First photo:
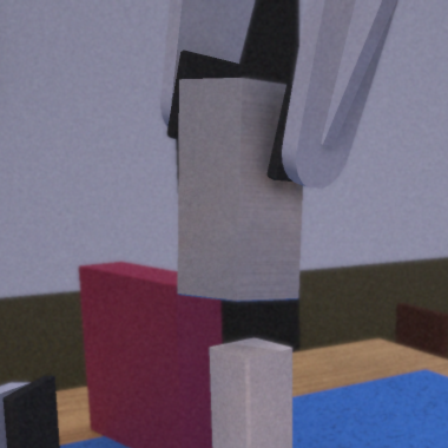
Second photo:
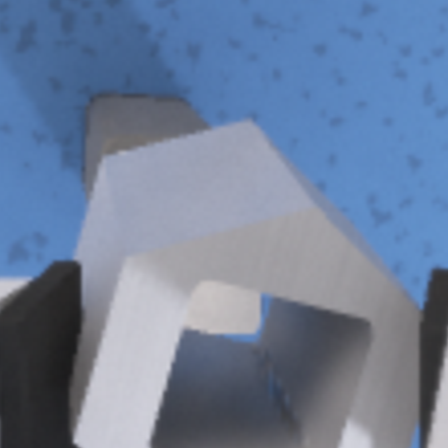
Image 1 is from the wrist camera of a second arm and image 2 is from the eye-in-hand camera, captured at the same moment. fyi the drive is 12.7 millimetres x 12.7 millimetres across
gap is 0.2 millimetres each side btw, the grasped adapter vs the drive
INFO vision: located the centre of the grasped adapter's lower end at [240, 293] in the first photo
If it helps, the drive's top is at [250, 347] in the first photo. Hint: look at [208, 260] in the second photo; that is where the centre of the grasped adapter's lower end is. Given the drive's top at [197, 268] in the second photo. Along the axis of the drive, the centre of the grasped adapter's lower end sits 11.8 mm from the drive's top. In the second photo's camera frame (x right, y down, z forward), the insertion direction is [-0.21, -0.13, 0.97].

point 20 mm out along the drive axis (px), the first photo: [249, 251]
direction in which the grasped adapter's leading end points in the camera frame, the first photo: [-0.05, 0.98, 0.19]
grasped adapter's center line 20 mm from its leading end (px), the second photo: [232, 317]
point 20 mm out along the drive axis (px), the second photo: [216, 306]
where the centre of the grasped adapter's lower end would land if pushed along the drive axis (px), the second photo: [197, 240]
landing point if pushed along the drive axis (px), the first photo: [241, 350]

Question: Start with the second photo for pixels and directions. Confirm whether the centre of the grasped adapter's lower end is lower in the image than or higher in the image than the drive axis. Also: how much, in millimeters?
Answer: 2.7 mm higher

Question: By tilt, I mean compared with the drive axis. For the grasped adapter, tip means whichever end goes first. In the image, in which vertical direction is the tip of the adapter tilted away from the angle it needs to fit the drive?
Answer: Up

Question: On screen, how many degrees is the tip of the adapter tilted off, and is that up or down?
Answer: 4°, up

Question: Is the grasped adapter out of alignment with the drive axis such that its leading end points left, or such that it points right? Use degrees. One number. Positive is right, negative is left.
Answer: 0

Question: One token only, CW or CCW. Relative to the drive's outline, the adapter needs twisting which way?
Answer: CCW
